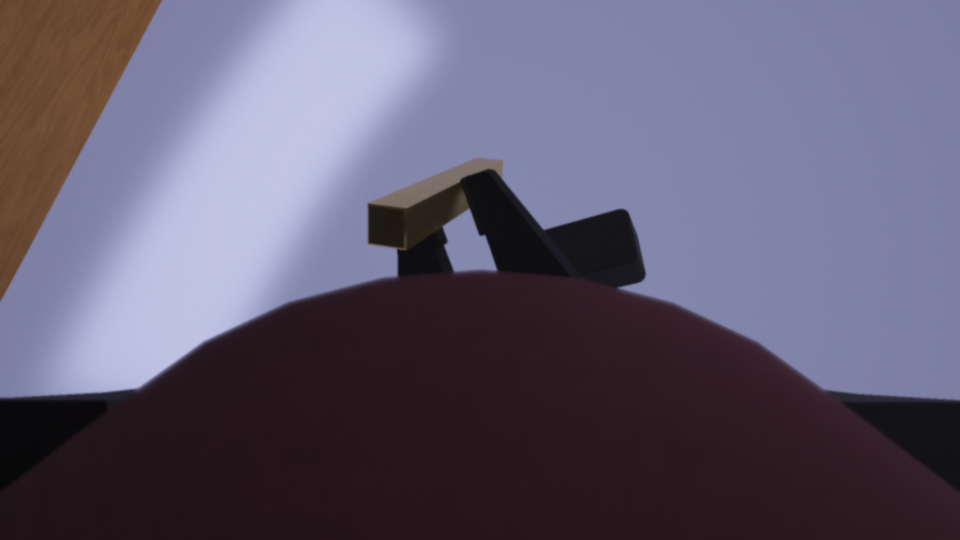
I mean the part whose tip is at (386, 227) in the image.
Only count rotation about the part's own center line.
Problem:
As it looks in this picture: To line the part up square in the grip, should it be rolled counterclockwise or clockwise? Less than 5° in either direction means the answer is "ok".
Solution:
counterclockwise
